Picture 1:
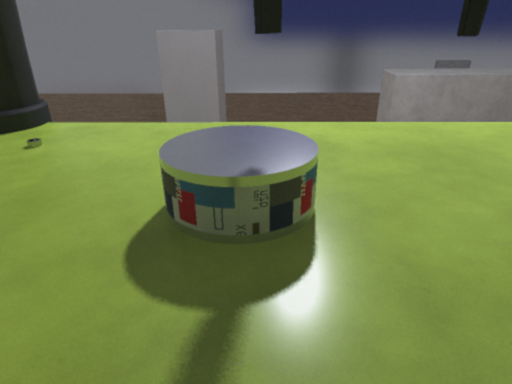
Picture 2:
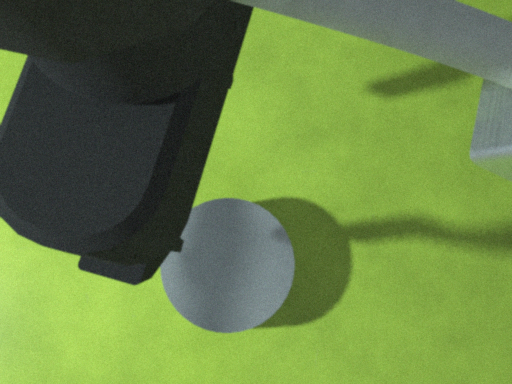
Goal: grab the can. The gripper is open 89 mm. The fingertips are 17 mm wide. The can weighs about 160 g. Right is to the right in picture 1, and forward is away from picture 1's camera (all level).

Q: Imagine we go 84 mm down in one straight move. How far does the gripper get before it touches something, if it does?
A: About 55 mm
